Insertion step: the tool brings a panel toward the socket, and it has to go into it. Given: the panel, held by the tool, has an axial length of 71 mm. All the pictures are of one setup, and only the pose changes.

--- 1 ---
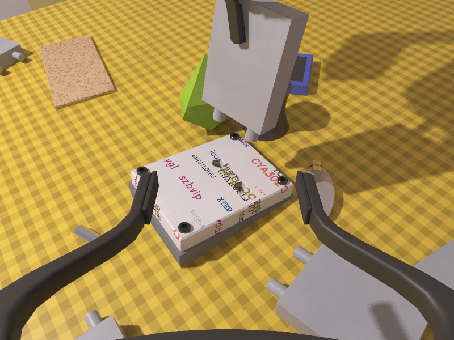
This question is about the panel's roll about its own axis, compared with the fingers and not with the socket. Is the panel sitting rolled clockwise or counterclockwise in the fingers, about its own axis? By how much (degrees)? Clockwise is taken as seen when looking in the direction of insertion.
0 deg

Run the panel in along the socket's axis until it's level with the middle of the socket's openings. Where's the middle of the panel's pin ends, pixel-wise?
(228, 173)

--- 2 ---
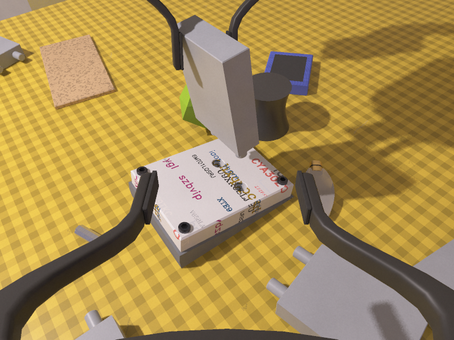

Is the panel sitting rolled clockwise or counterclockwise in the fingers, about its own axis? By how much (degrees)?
23 deg counterclockwise

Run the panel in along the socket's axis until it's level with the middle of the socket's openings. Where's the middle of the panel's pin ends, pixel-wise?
(225, 172)

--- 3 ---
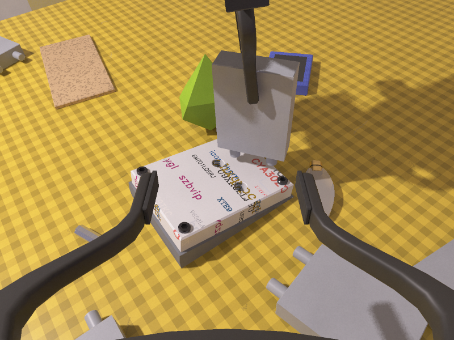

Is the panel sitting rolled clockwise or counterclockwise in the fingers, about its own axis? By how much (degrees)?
21 deg clockwise

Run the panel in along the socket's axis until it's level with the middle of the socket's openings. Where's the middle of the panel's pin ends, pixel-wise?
(251, 164)

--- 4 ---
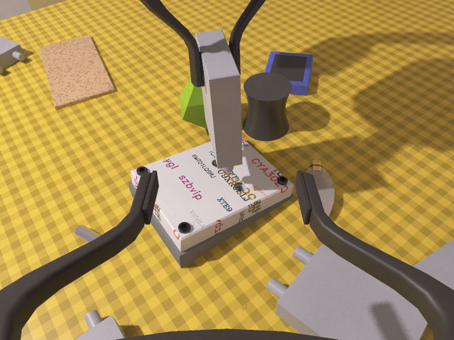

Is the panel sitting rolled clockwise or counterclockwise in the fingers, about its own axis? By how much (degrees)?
24 deg clockwise

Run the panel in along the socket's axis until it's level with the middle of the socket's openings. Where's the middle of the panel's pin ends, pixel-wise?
(222, 168)

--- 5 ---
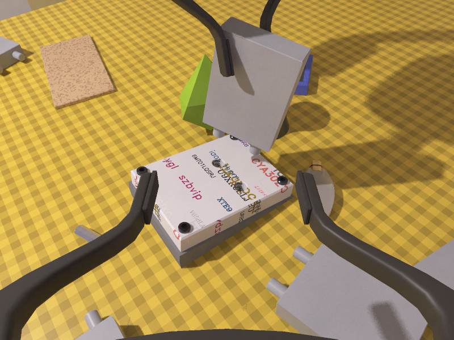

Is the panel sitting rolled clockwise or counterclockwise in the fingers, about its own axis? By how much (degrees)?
30 deg counterclockwise

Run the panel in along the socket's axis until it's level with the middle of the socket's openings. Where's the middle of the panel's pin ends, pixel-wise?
(232, 168)

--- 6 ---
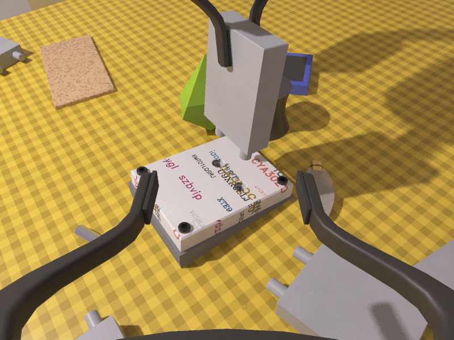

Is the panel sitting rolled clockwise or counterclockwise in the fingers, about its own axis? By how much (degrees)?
0 deg

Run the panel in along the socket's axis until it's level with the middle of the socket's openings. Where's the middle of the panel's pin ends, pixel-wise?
(229, 174)

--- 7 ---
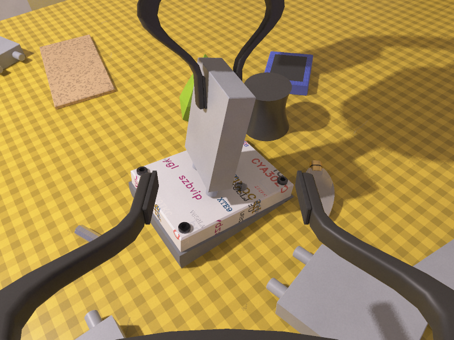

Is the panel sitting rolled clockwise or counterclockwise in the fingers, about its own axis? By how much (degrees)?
0 deg

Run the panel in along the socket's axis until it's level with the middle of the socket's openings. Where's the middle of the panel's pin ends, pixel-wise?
(204, 180)

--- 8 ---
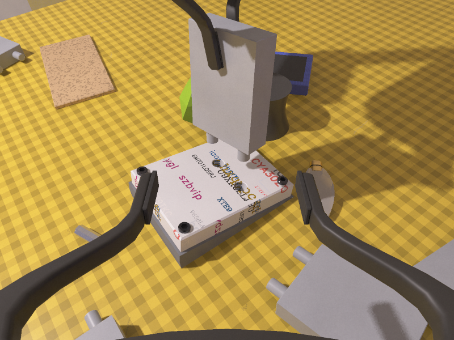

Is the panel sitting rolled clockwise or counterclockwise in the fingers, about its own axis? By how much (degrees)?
12 deg clockwise

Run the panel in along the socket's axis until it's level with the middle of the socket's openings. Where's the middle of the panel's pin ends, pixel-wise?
(224, 180)
